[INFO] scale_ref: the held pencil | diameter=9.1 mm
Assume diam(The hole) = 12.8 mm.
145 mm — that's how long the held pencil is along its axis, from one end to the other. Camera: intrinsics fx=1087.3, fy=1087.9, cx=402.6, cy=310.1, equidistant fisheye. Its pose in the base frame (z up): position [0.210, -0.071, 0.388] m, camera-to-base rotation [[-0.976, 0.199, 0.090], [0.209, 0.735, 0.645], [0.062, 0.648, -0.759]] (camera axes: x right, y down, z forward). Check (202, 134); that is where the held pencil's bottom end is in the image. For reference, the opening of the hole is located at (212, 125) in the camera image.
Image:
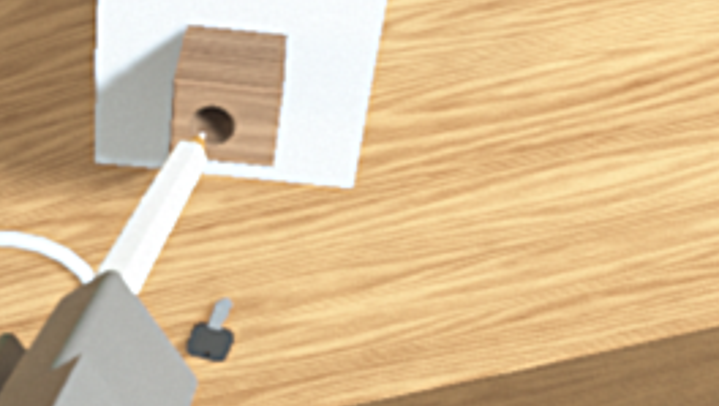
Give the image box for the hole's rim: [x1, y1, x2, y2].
[189, 105, 235, 145]

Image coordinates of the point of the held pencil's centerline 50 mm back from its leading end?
(164, 198)

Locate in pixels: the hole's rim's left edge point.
(189, 122)

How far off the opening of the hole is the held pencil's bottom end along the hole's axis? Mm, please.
9 mm

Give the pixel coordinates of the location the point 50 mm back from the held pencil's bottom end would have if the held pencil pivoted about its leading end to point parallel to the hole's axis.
(183, 249)

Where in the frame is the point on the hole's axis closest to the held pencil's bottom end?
(209, 143)

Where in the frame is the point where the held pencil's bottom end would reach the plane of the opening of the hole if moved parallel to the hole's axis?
(205, 117)

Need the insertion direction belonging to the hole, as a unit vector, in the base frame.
[0.00, 0.00, -1.00]

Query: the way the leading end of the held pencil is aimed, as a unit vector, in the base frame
[0.00, 0.26, -0.96]

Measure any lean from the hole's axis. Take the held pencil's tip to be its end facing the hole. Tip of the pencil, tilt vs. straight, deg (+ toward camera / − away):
-13.8°

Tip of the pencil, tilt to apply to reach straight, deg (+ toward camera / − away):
13.8°

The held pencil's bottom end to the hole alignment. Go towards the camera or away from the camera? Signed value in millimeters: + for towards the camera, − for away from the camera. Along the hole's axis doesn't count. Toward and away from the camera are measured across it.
-2

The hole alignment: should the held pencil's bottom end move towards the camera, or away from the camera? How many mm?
away, 2 mm

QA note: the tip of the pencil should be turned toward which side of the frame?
Left

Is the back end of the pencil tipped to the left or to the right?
left
